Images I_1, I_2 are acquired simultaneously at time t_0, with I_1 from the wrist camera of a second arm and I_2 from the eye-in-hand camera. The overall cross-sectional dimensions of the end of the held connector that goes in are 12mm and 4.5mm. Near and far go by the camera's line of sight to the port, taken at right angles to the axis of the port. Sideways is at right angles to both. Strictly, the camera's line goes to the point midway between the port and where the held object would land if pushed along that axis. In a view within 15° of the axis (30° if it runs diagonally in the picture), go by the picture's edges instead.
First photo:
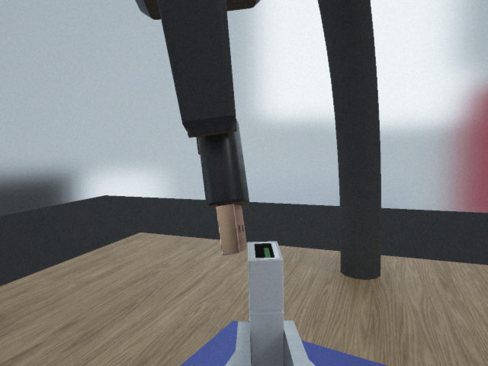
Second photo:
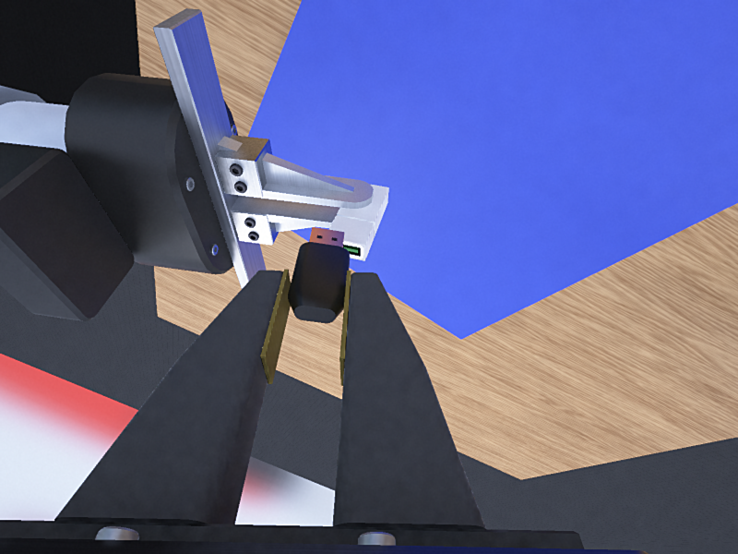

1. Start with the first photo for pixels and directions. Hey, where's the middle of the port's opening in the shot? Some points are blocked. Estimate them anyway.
(263, 250)

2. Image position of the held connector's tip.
(235, 252)

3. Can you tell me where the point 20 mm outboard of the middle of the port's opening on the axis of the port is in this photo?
(262, 177)

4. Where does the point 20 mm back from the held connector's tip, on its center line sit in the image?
(225, 174)

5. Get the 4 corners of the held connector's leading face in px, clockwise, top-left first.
(221, 255), (231, 251), (247, 248), (240, 253)

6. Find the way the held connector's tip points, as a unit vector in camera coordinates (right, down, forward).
[0.14, 0.98, -0.13]

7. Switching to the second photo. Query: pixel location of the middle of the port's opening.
(345, 248)

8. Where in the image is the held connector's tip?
(327, 233)

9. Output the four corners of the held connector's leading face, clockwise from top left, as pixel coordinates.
(312, 226), (344, 231), (343, 241), (311, 236)

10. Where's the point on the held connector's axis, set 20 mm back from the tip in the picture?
(322, 269)

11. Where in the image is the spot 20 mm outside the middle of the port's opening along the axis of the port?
(328, 286)

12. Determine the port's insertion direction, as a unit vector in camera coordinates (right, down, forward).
[0.26, -0.71, 0.65]

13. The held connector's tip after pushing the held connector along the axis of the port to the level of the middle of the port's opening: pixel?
(329, 231)

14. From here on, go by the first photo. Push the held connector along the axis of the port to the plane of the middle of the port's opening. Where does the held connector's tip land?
(235, 258)

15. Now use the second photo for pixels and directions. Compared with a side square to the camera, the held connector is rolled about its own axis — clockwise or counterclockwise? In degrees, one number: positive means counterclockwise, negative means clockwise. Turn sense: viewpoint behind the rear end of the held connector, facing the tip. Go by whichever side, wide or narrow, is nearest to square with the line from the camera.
1

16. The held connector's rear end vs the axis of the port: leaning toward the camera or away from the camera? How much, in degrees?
11° toward

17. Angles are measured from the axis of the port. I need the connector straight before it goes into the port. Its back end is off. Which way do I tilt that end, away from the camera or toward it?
Away from the camera.

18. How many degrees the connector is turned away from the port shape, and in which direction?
8° clockwise

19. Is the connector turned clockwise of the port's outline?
Yes.

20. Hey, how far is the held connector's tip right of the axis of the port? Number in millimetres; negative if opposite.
-8.3

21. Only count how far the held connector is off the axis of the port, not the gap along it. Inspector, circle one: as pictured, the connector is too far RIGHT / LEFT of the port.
Left

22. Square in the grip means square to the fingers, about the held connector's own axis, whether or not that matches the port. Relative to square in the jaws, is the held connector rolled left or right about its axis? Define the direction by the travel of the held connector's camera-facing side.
Right

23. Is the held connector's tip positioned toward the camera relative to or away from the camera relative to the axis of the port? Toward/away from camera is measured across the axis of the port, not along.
Toward

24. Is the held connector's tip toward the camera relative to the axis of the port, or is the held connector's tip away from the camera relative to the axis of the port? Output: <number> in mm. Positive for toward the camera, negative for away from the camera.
4.9

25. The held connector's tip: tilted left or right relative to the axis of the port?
Left
